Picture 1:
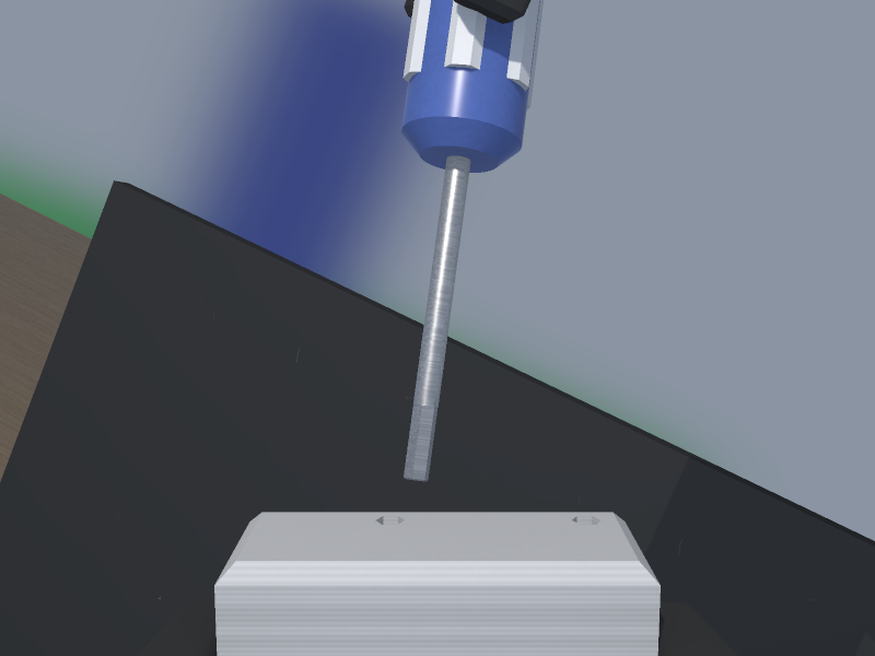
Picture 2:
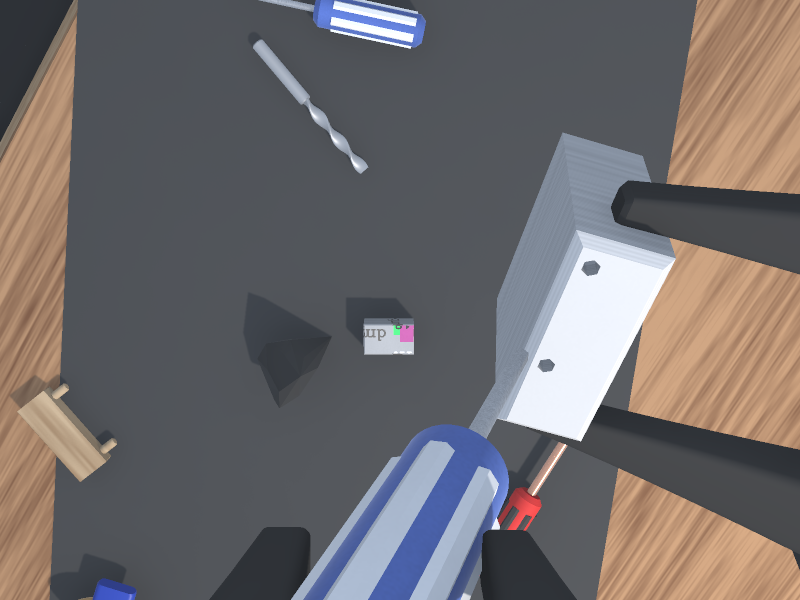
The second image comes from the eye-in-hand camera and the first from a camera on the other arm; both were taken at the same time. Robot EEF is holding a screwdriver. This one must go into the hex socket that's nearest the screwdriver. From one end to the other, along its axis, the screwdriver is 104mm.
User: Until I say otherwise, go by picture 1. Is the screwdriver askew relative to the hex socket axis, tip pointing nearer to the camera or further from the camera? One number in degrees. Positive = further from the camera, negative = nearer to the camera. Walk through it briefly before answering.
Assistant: If it were straight, the screwdriver would be seen about 72° from end-on
It's seen about 89° from end-on
Its tail end leans 89 - 72 = 17° further from the camera, so its tip points nearer to the camera
Final answer: -17
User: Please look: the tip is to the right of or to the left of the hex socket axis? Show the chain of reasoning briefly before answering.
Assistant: Tip at [415, 480], hex socket at [390, 520]
Gap along the axis ≈ 3.2 mm
Pushed straight in, it lands at [415, 503]
Its miss has a component of 25.7 px to the right
Scale that way ≈ 7.6 px/mm
Offset = 25.7 / 7.6 = 3.4 mm
Final answer: Right
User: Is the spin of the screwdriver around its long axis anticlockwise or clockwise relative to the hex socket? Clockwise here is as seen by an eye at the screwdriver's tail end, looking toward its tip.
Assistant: Anticlockwise
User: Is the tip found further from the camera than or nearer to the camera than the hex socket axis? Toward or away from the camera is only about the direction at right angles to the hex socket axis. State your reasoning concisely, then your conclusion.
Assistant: Picture 1: tip at [415, 480], hex socket at [390, 520]
Picture 2: tip at [521, 354], hex socket at [546, 365]
Let g be the gap along the axis, d the offset away from picture 1's camera, and s the offset to the right in picture 1
s ≈ 3.4 mm
In picture 1 it looks 5.2 mm out along the axis: 0.94 g + 0.34 d - 0.01 s = 5.2
In picture 2 it looks -4.9 mm across the axis (right is positive): -0.94 d + 0.35 s = -4.9
Solving: g = 3.2 mm, d = 6.5 mm
Final answer: Further
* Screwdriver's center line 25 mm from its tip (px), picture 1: [440, 298]
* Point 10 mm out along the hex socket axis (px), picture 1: [389, 444]
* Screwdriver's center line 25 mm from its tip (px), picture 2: [491, 408]
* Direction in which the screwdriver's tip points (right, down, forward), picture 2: [0.34, -0.33, 0.88]
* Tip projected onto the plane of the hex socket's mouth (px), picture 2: [521, 345]
